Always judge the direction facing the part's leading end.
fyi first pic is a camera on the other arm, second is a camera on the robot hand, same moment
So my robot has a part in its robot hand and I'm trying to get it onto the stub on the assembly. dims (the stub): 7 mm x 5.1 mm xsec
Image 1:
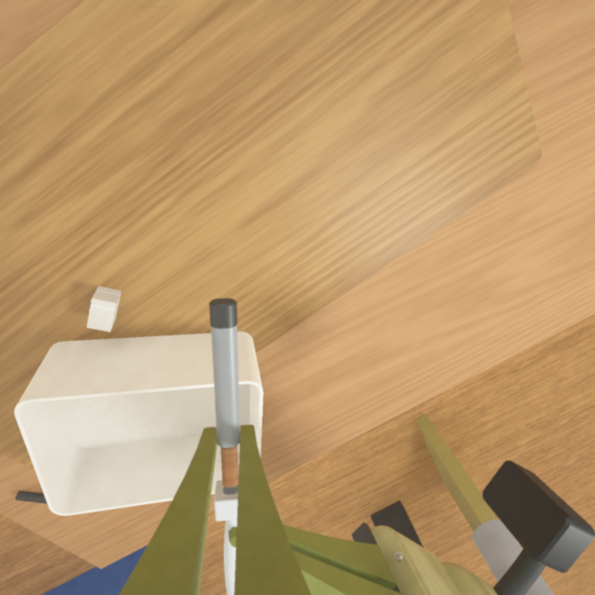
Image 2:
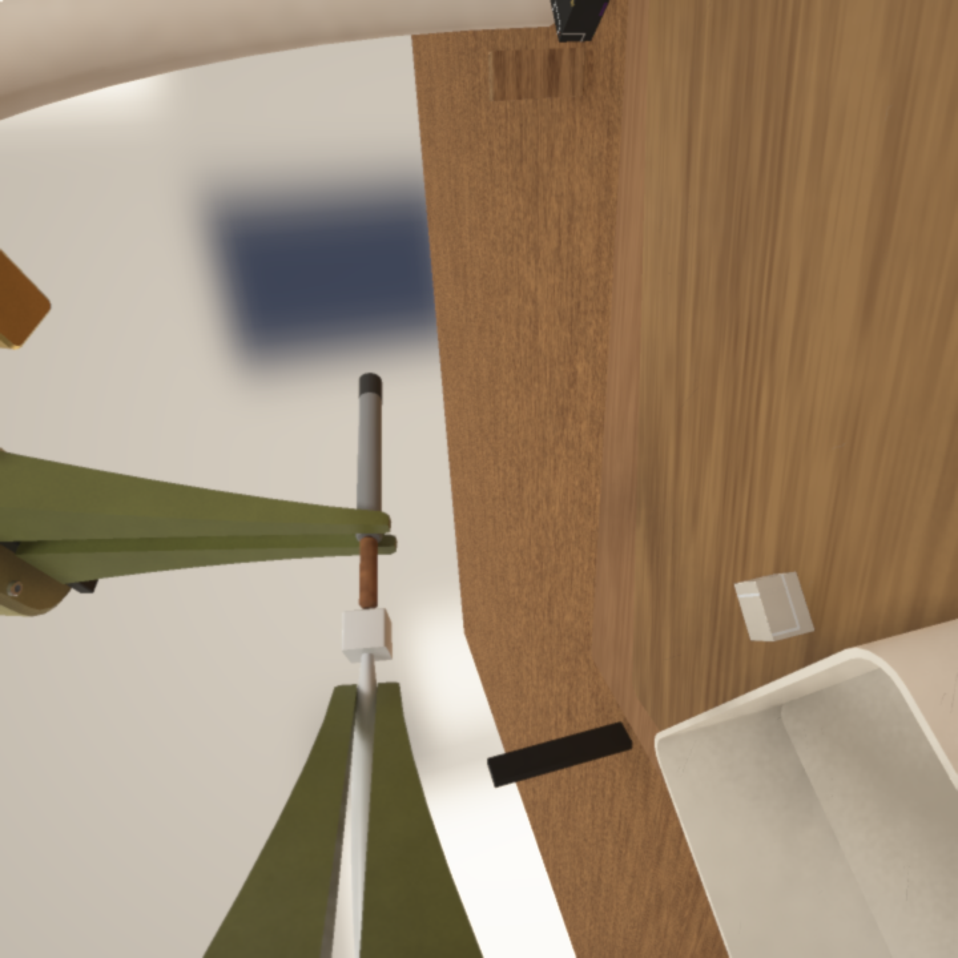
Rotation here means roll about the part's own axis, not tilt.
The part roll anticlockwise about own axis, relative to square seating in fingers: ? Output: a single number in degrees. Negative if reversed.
-7

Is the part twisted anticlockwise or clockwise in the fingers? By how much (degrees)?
7° clockwise
